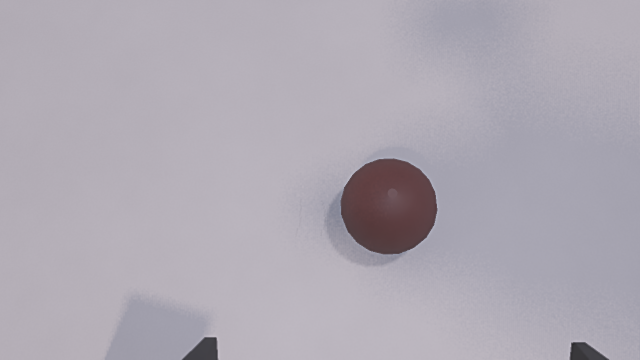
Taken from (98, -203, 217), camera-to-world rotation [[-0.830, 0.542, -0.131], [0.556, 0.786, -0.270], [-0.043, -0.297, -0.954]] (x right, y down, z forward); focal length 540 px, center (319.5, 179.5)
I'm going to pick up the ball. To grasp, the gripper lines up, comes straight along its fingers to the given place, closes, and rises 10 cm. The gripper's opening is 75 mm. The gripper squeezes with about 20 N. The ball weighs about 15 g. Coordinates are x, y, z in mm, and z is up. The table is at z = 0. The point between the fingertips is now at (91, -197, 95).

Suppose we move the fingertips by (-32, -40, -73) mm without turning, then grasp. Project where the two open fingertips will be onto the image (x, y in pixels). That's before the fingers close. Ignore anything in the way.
(280, 209) and (483, 210)

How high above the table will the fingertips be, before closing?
21 mm

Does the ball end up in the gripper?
Yes
